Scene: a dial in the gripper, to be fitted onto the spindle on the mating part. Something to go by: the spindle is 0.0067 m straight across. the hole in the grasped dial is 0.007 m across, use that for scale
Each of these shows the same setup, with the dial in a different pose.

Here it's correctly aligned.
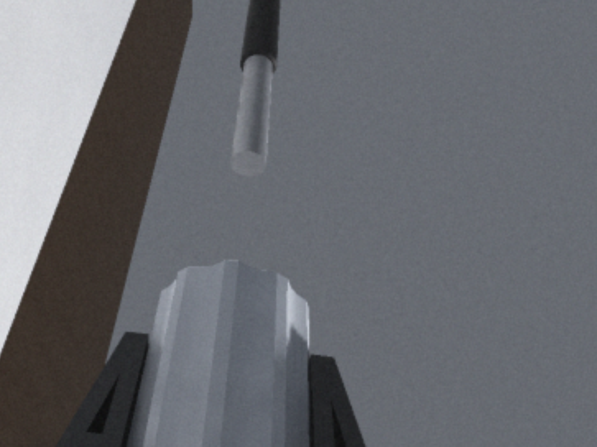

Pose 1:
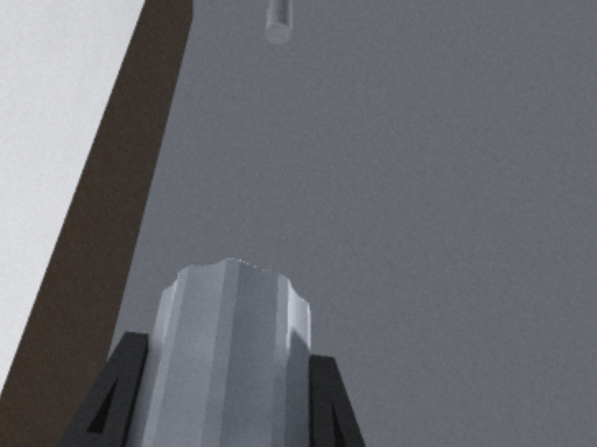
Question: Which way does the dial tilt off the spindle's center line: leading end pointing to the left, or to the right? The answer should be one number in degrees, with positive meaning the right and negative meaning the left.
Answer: 1

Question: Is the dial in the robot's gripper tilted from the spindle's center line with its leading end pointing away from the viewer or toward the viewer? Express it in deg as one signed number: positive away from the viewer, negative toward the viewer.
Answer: 2

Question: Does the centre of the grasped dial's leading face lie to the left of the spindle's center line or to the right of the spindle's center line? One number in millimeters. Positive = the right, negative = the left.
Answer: -4.2

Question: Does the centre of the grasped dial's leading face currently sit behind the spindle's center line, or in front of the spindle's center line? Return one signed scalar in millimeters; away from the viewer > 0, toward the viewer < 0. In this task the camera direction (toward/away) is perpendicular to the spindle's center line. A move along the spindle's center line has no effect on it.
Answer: 0.5
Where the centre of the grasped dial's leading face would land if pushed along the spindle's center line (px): (262, 34)

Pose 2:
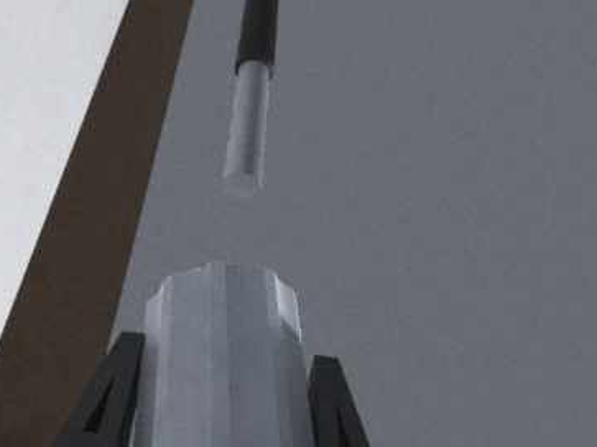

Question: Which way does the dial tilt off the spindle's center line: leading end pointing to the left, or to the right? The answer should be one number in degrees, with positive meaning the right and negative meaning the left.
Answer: -9

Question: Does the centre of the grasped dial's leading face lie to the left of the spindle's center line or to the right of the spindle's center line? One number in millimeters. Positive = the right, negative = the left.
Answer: -1.0

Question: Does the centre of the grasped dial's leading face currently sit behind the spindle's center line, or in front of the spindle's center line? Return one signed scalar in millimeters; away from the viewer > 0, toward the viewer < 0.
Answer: 3.2
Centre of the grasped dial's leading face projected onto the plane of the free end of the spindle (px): (234, 197)

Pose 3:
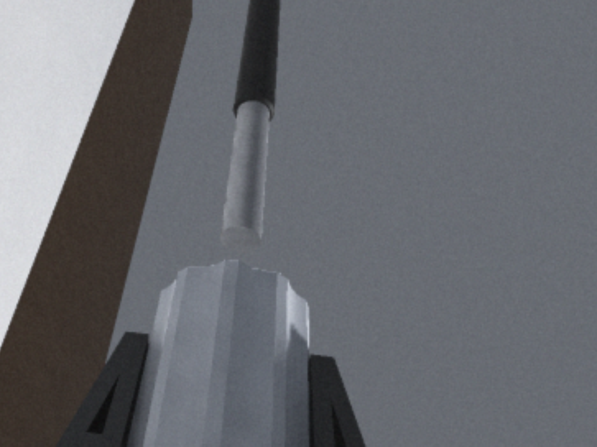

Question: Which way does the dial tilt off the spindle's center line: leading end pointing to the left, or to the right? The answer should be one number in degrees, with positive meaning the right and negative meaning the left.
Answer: 0

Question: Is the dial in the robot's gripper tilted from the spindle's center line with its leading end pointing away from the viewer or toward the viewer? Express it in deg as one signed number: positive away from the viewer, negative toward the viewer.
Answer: 0

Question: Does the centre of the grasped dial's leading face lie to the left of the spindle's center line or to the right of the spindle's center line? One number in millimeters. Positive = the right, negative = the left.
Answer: 0.0

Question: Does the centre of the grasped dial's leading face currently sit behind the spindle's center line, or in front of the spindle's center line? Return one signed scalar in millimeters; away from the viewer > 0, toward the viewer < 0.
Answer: 0.1
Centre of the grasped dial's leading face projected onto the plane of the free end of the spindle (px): (240, 240)
